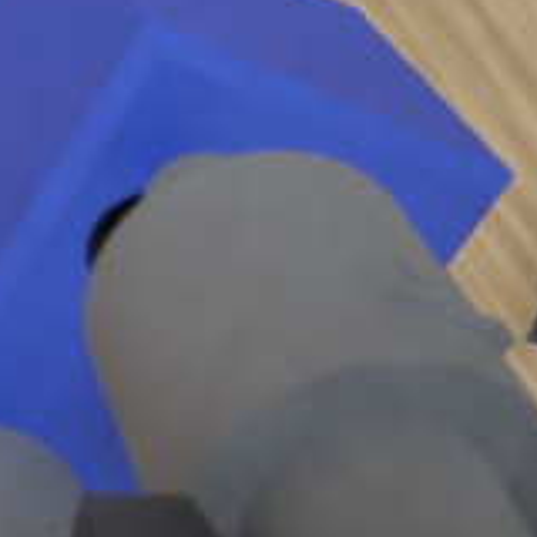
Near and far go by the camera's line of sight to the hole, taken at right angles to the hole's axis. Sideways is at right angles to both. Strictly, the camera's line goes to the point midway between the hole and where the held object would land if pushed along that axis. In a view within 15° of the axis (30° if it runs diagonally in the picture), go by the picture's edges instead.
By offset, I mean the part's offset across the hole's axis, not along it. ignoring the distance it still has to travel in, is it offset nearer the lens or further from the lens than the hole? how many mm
nearer the lens, 2.7 mm
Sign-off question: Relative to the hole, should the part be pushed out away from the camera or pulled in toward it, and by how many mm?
Out away from the camera, 2.7 mm
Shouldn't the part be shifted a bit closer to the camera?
No
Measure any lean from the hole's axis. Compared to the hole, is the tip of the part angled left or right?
Right.
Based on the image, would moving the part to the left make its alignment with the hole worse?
No
